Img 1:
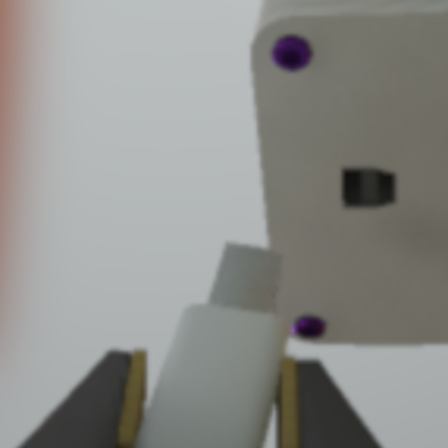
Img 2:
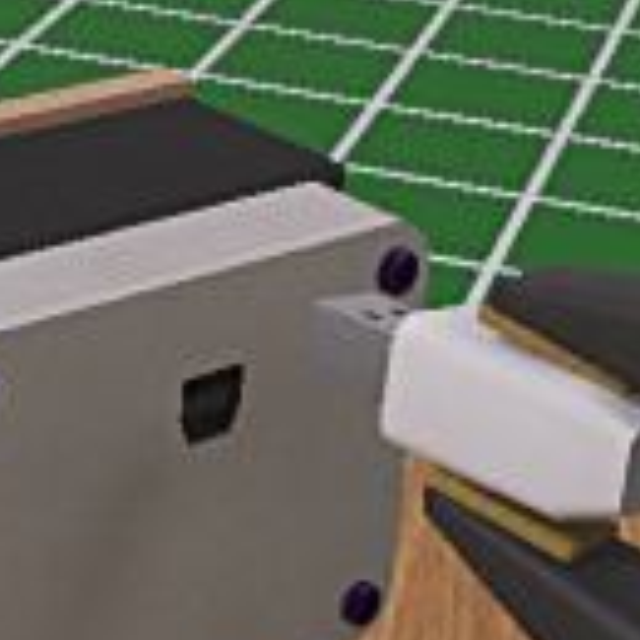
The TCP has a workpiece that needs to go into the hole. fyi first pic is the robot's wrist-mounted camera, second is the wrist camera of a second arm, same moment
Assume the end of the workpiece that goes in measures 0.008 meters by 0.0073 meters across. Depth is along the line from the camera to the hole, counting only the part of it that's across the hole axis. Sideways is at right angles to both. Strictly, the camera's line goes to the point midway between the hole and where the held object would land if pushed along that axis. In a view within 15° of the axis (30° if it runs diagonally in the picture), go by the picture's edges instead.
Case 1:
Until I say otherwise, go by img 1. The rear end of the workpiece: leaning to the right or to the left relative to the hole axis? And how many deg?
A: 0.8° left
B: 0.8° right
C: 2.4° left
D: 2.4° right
C
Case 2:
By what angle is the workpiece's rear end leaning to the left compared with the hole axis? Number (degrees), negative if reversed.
2.4
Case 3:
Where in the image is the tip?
[254, 264]
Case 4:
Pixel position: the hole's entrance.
[369, 188]
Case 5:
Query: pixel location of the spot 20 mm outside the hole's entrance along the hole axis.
[359, 296]
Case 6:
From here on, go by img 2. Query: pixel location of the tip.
[336, 332]
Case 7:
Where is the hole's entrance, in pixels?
[211, 405]
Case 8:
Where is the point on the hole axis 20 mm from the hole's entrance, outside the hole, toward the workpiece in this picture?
[352, 480]
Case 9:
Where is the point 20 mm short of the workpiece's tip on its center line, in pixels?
[491, 400]
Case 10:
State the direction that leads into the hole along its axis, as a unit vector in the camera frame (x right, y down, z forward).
[-0.67, -0.31, 0.67]
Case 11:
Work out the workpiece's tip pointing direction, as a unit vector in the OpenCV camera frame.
[-0.67, -0.27, 0.69]
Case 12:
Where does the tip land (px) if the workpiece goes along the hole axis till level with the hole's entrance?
[226, 278]
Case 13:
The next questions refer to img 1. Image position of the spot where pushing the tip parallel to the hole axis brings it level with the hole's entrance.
[270, 184]
